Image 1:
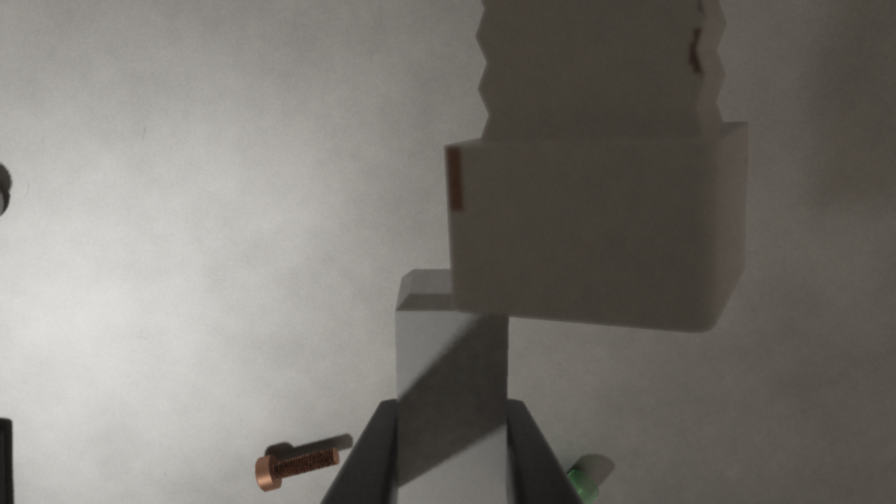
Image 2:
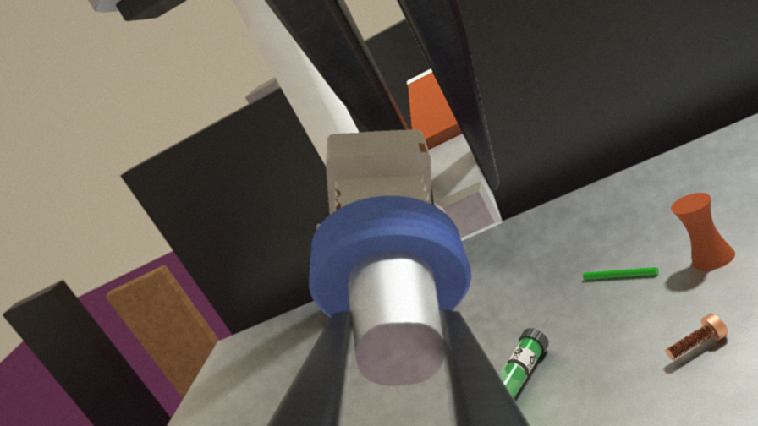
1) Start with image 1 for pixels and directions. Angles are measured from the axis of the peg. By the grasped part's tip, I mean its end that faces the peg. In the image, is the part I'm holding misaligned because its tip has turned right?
Yes
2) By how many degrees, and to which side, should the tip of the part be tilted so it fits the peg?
3° to the left
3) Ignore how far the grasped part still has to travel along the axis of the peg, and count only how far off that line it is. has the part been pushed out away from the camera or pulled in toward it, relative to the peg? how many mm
pulled in toward the camera, 25 mm
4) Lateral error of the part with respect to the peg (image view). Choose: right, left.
Right
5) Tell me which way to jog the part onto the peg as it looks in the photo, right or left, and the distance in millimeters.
Left, 19 millimeters
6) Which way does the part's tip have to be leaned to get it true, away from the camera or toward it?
Away
